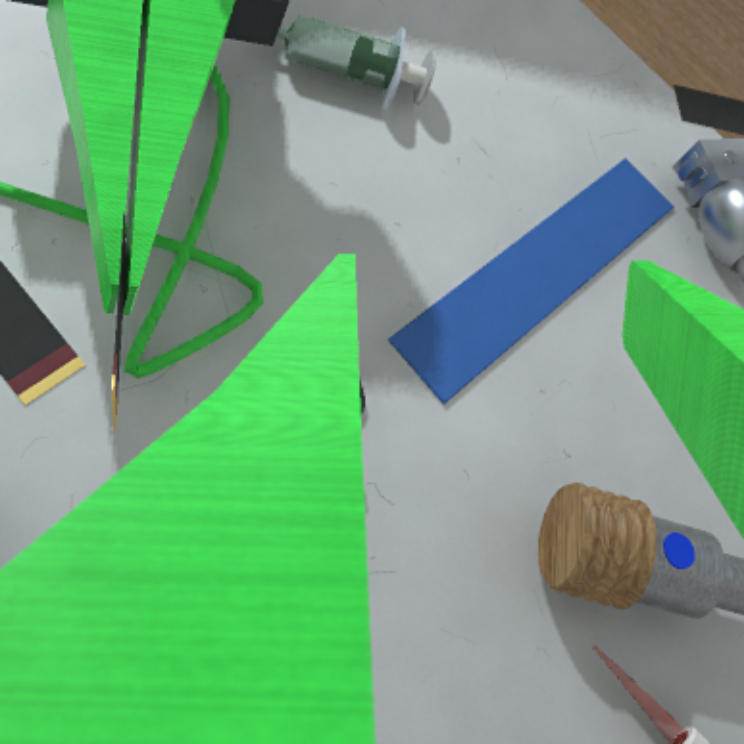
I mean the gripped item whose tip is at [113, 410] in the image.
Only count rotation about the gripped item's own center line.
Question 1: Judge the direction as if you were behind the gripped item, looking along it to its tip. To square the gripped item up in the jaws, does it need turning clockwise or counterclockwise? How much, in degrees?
Counterclockwise, 8.7°
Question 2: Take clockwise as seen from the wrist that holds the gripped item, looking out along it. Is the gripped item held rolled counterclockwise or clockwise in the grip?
Clockwise
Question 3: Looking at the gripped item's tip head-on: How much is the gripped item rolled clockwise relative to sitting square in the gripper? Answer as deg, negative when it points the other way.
-8.7
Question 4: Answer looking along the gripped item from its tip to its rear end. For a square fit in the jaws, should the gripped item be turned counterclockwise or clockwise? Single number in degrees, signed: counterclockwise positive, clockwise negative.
-8.7
